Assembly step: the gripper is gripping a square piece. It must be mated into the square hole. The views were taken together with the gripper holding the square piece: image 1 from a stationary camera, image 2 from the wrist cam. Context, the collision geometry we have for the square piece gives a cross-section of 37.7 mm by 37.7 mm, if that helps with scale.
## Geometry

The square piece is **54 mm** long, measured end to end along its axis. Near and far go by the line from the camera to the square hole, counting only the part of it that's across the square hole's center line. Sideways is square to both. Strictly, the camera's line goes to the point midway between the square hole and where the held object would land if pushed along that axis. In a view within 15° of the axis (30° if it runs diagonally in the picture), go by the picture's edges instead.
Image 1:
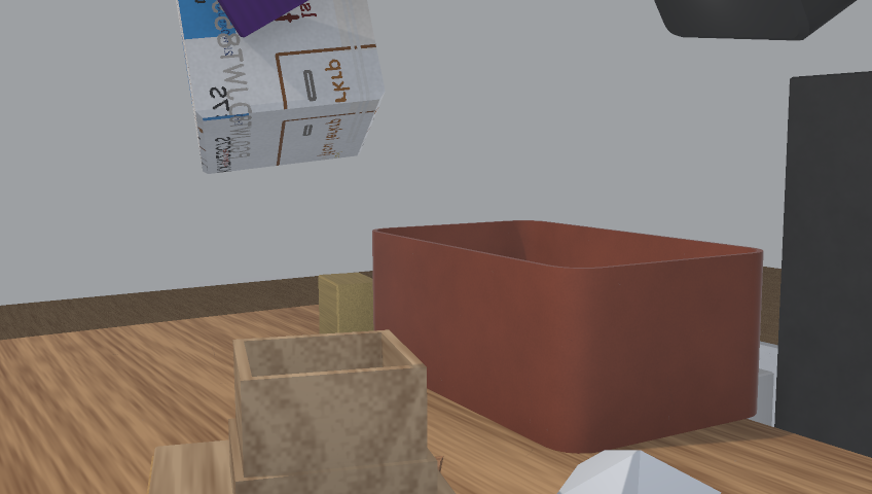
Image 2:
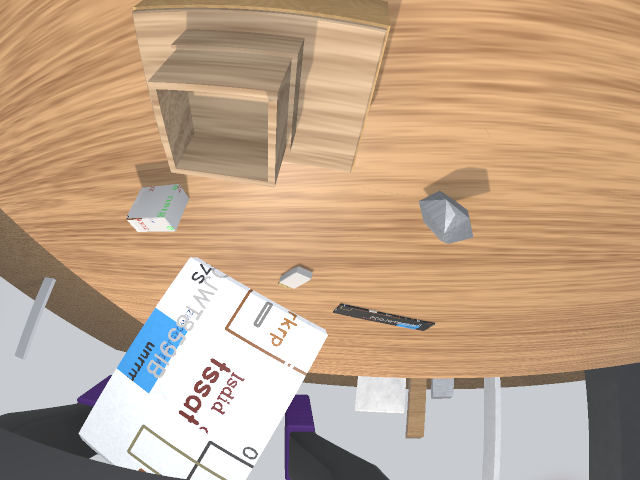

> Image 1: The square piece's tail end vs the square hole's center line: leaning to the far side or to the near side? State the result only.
far side
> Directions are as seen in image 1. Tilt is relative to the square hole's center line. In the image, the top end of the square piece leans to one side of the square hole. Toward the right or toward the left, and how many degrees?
Toward the left, 8°
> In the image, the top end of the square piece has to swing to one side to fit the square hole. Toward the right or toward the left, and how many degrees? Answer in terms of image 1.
Toward the right, 8°
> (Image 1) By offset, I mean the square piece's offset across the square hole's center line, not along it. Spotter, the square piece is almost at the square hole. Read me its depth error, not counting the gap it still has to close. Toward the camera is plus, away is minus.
+30.7 mm
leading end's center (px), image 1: [288, 139]
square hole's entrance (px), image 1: [323, 352]
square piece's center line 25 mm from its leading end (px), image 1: [269, 33]
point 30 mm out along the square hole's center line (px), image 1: [320, 238]
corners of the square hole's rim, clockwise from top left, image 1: [243, 341], [381, 332], [412, 365], [251, 376]
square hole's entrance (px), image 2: [214, 137]
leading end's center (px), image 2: [262, 311]
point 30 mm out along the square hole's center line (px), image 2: [184, 202]
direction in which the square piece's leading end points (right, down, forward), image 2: [0.46, -0.77, 0.43]
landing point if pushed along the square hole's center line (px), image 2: [295, 169]
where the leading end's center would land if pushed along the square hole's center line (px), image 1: [295, 385]
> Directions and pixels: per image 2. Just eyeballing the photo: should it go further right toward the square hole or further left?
It should go further left.
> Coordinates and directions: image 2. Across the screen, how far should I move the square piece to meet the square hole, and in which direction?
31.4 mm to the left
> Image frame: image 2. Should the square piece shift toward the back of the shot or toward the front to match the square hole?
Toward the front
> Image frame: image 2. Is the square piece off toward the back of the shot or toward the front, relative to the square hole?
Toward the back
